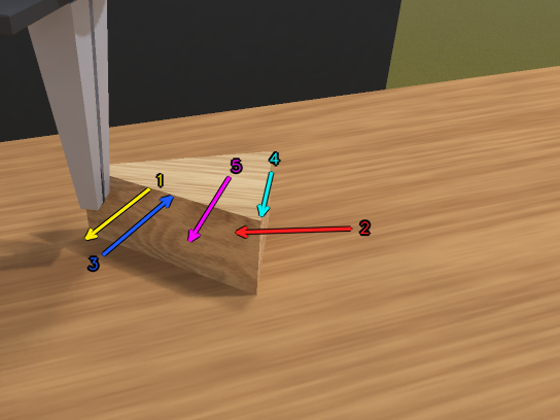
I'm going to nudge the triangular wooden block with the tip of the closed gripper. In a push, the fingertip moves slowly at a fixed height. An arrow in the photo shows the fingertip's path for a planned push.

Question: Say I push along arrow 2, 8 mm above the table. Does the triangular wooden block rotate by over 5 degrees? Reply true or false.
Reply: false
